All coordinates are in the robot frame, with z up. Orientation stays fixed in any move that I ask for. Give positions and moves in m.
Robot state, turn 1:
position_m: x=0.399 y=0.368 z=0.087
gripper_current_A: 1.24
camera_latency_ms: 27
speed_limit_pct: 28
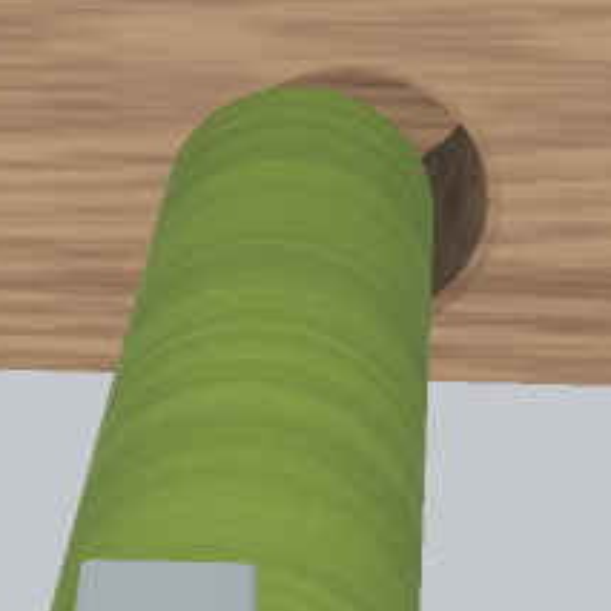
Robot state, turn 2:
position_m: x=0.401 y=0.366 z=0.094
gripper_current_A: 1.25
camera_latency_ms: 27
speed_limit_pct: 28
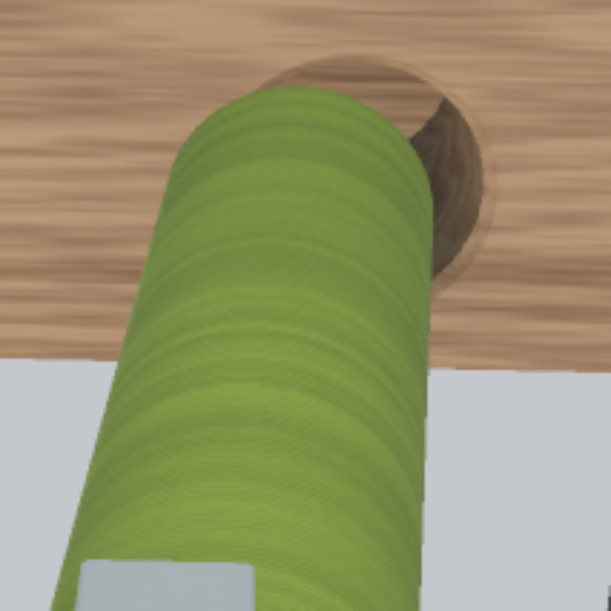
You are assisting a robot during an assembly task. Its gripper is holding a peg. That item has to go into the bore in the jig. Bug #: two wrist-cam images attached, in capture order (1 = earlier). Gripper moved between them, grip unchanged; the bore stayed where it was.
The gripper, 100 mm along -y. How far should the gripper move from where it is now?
x=0.000 y=-0.100 z=0.000

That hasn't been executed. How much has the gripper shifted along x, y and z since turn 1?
x=0.002 y=-0.002 z=0.007
